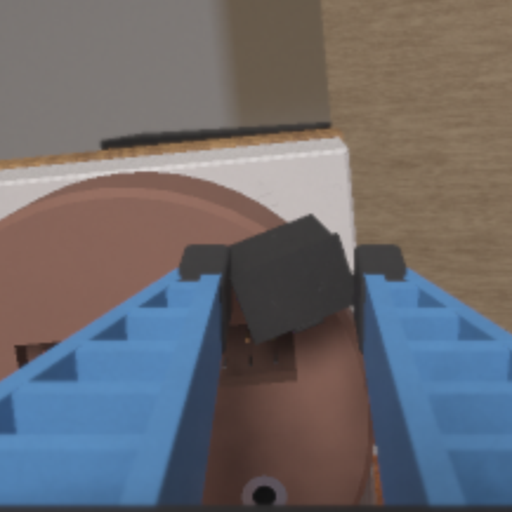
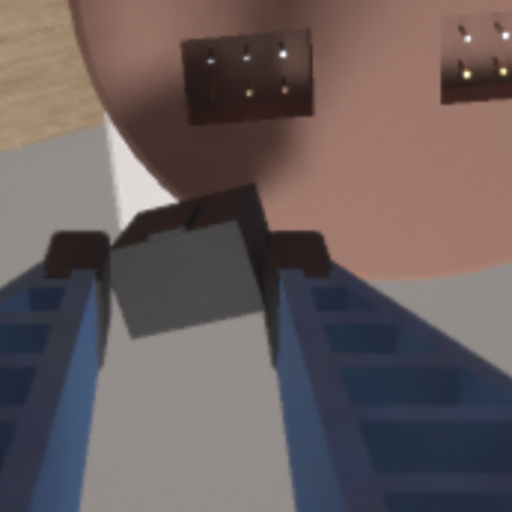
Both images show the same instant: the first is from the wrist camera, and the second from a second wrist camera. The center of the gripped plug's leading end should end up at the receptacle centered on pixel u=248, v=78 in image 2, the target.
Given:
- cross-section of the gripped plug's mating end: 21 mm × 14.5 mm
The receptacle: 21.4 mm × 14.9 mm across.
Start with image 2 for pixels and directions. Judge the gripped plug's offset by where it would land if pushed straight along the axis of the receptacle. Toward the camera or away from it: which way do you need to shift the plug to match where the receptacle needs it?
Toward
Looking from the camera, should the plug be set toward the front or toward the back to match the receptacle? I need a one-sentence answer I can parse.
It should be set toward the front.
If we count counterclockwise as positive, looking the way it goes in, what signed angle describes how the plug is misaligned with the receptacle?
14°
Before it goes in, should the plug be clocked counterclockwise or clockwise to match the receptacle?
clockwise
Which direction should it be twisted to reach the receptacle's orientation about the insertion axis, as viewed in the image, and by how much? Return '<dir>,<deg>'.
clockwise,14
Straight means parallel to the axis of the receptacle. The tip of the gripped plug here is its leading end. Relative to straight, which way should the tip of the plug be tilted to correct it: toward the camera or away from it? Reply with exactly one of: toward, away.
toward
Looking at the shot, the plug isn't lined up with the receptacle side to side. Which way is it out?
Left
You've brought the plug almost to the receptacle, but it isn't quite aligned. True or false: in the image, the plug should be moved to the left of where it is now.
False
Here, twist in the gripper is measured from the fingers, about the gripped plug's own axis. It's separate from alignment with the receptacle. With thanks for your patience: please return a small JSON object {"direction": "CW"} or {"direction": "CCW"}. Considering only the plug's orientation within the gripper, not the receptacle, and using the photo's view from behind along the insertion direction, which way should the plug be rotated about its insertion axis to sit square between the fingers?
{"direction": "CW"}
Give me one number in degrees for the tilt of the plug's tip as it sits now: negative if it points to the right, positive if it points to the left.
-12°
